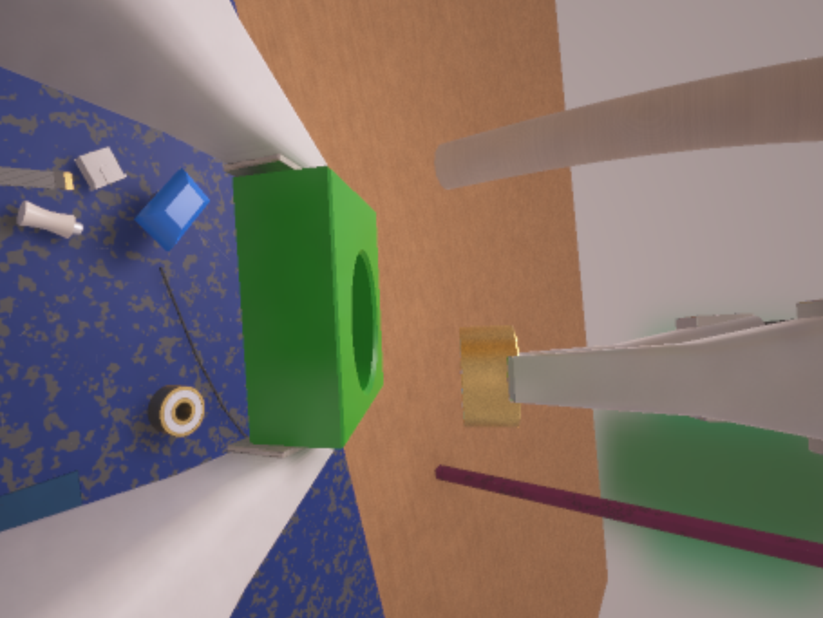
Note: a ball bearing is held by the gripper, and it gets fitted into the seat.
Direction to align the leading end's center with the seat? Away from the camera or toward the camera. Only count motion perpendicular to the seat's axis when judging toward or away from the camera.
Toward
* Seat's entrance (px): (366,322)
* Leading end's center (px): (461,376)
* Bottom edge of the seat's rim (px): (367,390)
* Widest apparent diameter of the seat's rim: 137 px
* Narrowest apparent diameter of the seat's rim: 24 px
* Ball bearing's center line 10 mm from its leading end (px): (491,375)
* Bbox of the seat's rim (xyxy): [352, 254, 377, 390]
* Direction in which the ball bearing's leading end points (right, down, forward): [-0.96, 0.05, 0.27]
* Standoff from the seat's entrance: 24.1 mm
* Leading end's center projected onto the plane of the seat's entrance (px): (392,376)
